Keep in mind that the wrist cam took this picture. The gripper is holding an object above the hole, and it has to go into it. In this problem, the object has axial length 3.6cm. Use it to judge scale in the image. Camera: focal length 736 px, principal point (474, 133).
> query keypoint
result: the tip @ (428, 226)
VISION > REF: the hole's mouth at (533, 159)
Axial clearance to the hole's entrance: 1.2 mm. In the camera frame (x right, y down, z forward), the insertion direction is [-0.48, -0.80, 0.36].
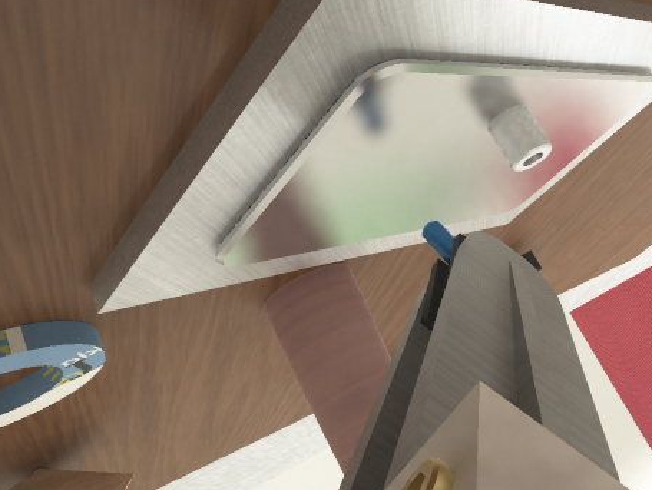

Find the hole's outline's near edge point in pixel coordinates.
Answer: (532, 155)
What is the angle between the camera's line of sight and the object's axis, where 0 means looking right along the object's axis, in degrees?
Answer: 66°
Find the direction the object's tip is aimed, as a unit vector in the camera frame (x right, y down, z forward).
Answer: [-0.65, -0.62, 0.44]
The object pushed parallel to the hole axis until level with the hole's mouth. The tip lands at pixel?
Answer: (425, 221)
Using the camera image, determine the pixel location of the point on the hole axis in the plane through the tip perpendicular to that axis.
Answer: (536, 164)
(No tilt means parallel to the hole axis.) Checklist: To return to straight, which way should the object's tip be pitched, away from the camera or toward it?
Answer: The tip should be pitched 7° toward the camera.
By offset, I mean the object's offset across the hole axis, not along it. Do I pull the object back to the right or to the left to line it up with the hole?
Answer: right
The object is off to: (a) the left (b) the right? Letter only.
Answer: a
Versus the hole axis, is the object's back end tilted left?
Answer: no
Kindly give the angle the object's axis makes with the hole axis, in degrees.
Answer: 15°
